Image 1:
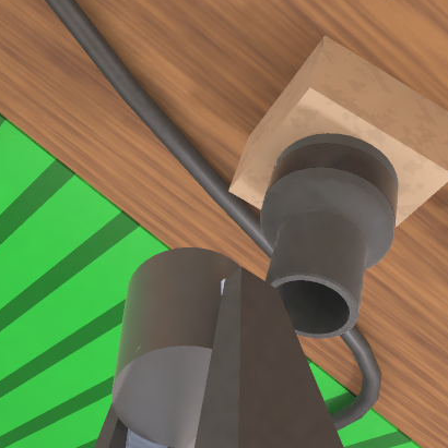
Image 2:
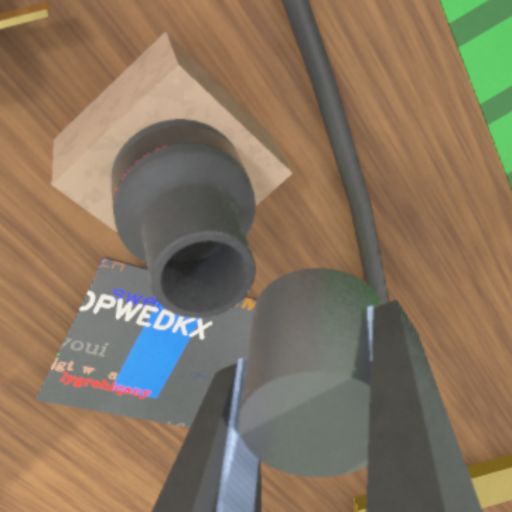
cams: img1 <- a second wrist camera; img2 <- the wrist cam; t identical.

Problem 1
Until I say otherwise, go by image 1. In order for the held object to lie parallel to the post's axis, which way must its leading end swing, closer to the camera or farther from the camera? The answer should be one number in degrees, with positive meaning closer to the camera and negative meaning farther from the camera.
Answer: 11
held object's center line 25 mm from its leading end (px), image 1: [187, 392]
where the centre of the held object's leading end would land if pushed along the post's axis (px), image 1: [197, 279]
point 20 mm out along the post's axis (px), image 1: [291, 390]
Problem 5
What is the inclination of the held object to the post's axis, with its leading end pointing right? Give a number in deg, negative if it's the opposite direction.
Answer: -13
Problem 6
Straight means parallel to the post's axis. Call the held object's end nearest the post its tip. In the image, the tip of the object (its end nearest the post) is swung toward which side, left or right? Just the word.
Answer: left
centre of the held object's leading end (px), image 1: [190, 297]
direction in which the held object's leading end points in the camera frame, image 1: [0.02, -0.53, 0.85]
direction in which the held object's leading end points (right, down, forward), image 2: [0.02, -0.53, 0.85]
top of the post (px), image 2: [204, 277]
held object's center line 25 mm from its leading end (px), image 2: [316, 419]
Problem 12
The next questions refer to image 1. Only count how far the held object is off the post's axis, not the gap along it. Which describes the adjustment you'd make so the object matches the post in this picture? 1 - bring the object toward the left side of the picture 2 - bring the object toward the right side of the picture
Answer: 2
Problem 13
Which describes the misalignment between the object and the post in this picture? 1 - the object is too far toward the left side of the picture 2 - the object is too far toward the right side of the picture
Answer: 1
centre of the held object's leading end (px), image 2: [318, 319]
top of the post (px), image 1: [308, 308]
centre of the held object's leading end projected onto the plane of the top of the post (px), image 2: [311, 303]
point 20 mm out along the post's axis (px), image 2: [223, 346]
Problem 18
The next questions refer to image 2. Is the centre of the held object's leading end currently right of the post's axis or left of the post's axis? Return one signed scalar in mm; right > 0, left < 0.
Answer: 17.8
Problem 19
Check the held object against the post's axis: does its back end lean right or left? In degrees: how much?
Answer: left, 17°
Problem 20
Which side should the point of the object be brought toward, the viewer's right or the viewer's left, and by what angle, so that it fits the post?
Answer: The viewer's left, 17°
